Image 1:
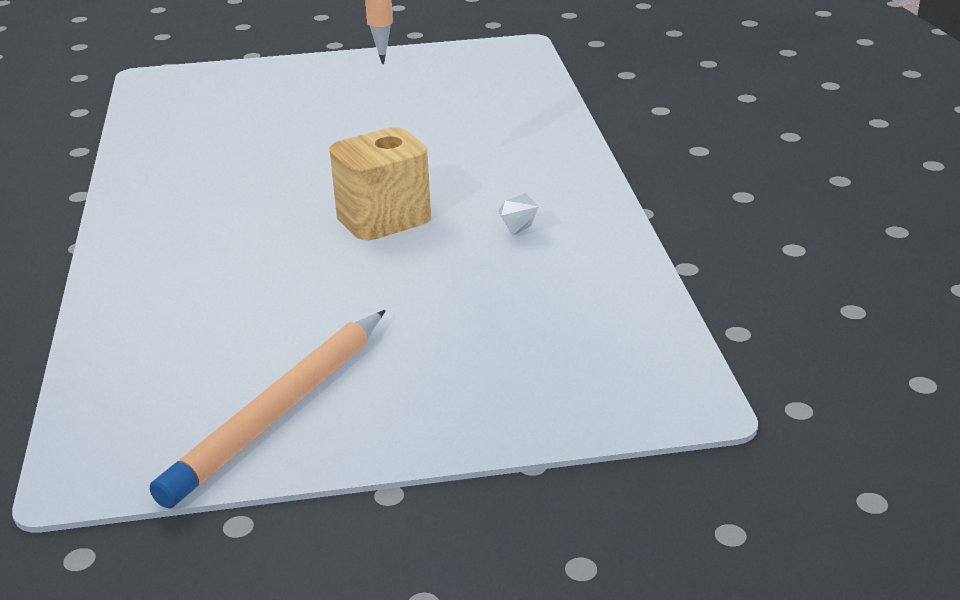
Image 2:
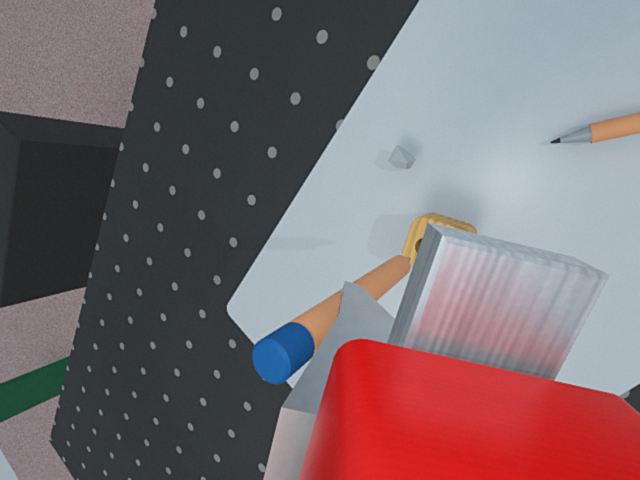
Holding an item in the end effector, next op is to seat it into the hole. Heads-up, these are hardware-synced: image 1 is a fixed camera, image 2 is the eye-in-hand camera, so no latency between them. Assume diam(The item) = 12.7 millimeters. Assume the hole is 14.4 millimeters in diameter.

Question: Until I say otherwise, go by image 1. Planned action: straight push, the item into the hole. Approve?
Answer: Yes. It's lined up and straight, so guide it straight in.

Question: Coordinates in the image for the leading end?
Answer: (383, 63)

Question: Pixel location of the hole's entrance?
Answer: (388, 142)

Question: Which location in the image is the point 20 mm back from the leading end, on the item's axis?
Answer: (380, 25)

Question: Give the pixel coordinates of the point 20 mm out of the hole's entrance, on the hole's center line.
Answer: (385, 107)

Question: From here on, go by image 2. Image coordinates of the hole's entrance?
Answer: (424, 247)

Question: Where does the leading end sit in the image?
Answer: (409, 258)

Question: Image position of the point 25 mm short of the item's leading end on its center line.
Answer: (398, 267)

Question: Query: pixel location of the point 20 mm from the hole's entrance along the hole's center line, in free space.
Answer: (418, 252)

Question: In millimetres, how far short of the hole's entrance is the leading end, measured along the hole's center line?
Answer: 43.3 mm

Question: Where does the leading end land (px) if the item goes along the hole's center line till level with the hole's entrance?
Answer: (424, 247)

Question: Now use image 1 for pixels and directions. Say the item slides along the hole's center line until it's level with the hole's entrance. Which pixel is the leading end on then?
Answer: (389, 142)
